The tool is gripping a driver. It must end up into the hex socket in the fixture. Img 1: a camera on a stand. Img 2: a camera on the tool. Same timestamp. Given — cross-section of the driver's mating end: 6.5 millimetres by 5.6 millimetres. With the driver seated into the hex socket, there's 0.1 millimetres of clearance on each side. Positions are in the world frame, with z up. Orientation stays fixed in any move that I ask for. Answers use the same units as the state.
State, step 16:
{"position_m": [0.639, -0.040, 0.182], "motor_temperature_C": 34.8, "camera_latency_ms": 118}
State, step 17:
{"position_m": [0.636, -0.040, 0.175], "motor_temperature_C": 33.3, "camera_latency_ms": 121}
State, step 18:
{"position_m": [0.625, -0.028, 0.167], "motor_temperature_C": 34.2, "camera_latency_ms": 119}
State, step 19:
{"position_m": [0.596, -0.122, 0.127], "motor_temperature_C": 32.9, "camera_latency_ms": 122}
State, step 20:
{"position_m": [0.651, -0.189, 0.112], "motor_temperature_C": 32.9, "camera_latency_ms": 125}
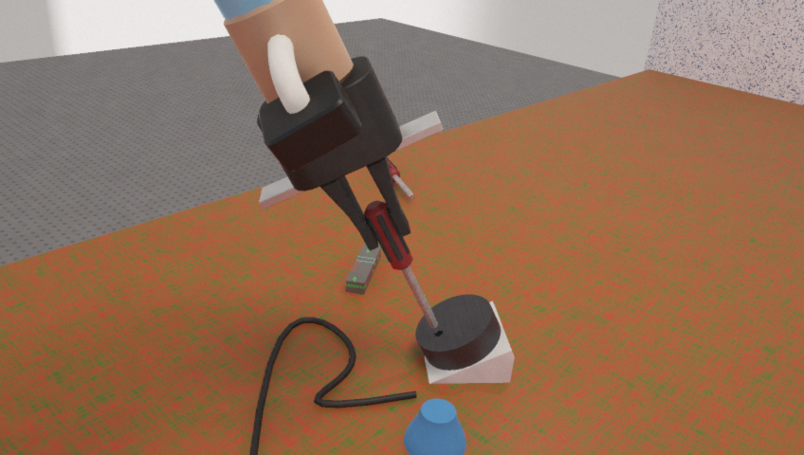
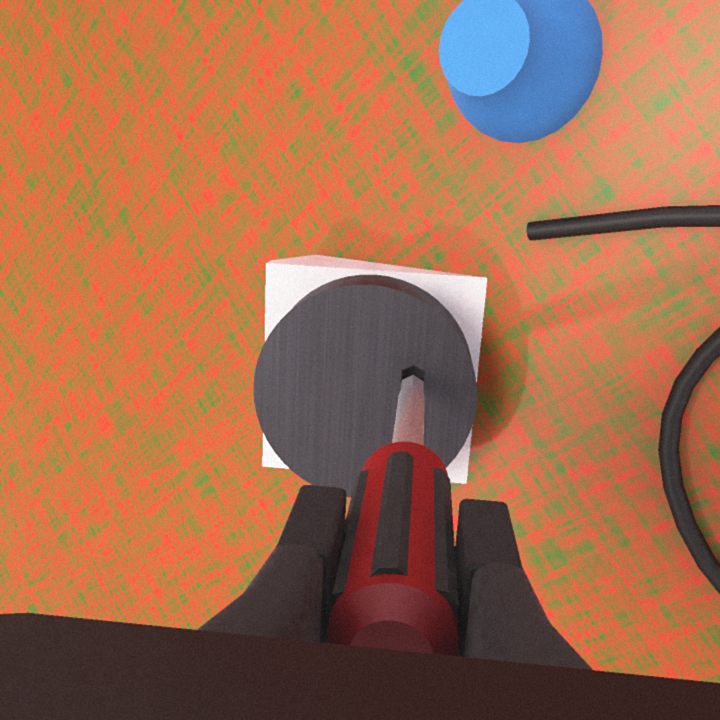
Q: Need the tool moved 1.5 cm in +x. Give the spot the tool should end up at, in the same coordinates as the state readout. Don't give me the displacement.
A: [0.666, -0.189, 0.112]
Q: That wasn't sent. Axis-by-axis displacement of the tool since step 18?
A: [0.026, -0.161, -0.055]
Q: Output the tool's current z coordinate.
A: 0.112 m
